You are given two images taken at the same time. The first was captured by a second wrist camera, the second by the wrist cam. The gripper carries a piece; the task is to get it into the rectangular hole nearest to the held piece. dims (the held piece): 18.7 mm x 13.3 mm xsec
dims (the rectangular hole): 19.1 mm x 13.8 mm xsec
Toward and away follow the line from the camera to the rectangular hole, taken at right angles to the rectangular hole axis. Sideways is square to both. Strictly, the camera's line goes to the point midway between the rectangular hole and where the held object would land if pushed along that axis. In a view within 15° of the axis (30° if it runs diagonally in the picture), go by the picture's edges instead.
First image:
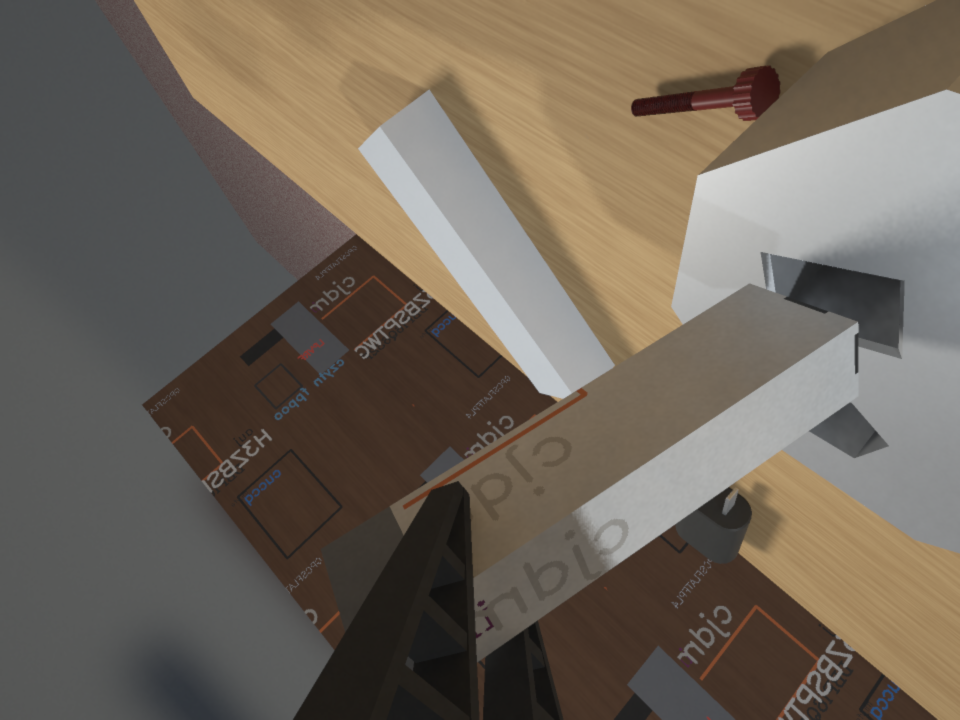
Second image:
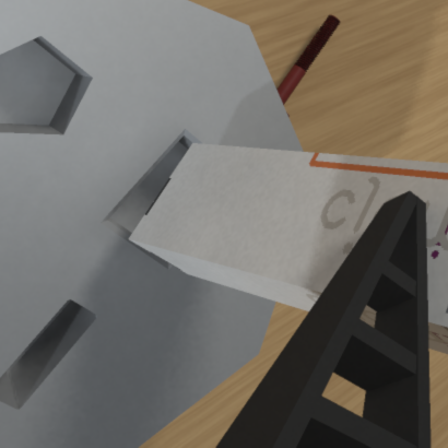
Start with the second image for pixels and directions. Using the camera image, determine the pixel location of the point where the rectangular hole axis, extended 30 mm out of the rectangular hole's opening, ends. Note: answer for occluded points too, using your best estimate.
[238, 236]

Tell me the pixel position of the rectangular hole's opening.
[177, 198]

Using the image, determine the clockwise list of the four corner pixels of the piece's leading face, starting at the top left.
[192, 143], [243, 181], [187, 274], [128, 239]

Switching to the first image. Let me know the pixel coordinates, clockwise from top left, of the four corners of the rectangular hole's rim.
[766, 257], [896, 284], [895, 352], [775, 318]

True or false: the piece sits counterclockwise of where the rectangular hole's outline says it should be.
True.

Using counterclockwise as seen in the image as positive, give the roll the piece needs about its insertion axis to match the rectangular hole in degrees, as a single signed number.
-4

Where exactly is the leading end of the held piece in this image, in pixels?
[801, 337]

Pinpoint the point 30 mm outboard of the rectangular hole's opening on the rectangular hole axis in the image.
[714, 436]

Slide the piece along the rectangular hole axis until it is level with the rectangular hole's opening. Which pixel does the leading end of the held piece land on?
[830, 304]

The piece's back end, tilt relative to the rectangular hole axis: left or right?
Left

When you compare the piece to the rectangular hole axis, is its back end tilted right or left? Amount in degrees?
Left, 13°

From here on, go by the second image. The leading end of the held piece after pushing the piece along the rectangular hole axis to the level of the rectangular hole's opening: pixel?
[176, 199]

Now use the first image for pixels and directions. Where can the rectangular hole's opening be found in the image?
[828, 303]

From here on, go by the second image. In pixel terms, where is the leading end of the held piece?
[190, 208]

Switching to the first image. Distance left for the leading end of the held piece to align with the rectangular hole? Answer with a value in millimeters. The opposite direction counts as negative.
0

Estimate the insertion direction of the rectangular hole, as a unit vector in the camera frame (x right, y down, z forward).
[0.70, -0.66, 0.26]

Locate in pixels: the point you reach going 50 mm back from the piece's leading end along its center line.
[530, 515]

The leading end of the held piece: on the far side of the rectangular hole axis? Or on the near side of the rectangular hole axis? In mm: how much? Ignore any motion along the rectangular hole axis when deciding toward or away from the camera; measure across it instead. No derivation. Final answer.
0 mm

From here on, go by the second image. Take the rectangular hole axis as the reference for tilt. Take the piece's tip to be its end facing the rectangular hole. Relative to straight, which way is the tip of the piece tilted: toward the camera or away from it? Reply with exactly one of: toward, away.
toward

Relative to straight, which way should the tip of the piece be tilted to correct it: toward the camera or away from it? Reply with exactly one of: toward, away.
away

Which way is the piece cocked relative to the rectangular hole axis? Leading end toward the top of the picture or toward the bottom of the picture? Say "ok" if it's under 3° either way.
Down

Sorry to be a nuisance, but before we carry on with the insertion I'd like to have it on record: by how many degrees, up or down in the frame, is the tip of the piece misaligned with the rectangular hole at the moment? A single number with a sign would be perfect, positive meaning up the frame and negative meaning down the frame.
-10°
